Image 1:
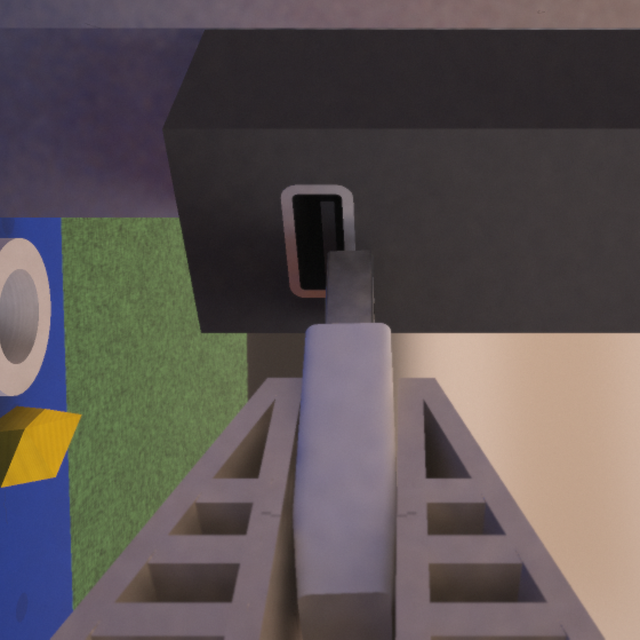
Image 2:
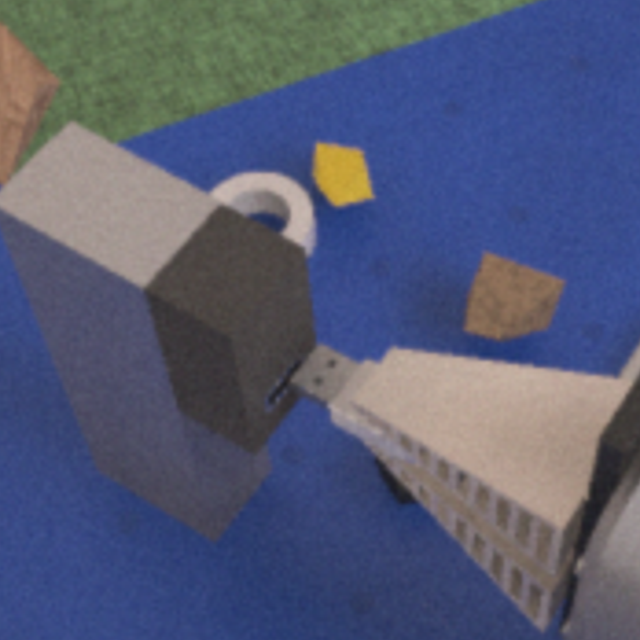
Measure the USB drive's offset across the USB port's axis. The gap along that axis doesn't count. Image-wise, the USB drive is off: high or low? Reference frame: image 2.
High

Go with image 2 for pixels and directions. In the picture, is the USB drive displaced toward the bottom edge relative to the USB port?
No

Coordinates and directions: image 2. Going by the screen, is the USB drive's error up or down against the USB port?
The error is up on the screen.

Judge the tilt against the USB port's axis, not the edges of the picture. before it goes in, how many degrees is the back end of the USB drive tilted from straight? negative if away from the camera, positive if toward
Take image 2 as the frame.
+2°
